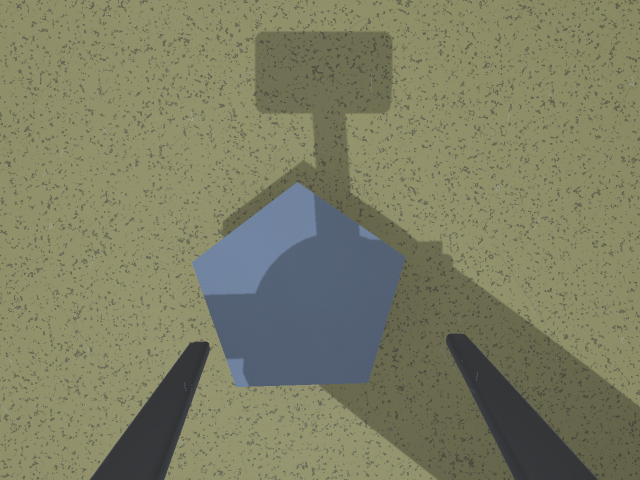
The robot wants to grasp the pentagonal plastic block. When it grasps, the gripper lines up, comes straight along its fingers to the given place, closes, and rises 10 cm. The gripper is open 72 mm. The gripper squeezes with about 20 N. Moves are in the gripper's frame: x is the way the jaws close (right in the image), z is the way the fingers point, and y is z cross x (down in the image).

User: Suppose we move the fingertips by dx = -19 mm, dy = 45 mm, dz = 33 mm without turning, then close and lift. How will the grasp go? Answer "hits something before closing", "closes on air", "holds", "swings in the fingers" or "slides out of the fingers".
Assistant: closes on air
